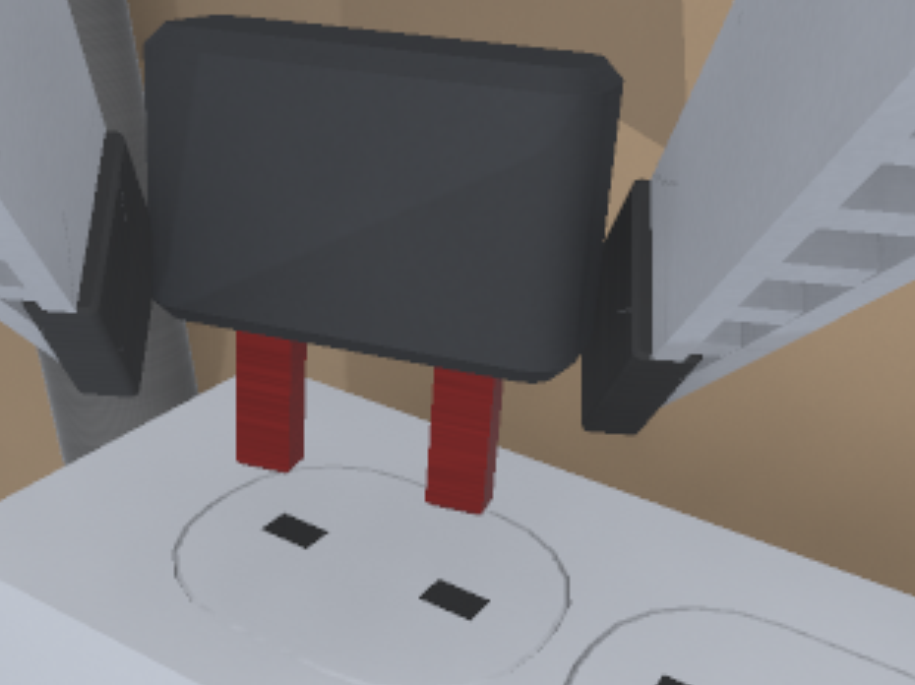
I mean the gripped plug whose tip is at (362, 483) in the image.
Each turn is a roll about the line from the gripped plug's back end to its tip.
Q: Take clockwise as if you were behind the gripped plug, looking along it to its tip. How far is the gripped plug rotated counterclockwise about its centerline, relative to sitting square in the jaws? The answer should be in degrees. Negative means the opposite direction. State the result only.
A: -20

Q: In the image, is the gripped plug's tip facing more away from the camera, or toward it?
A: Away
